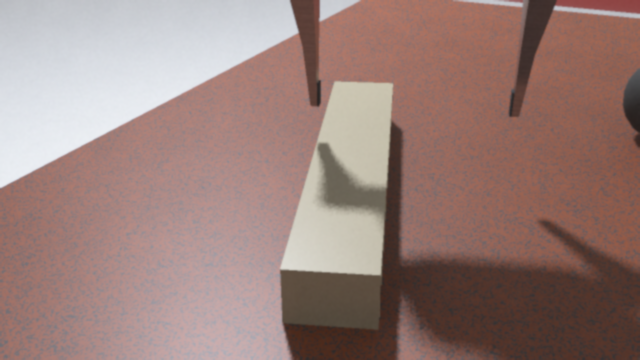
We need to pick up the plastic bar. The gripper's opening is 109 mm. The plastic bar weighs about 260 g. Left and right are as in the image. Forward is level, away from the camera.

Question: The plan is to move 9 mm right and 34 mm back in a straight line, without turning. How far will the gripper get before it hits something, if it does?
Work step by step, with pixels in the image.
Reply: Path of the gripper's tip: [412, 110] to [436, 133]
Height above the table: 48 mm to 48 mm
Nothing is in the way.
Answer: All the way
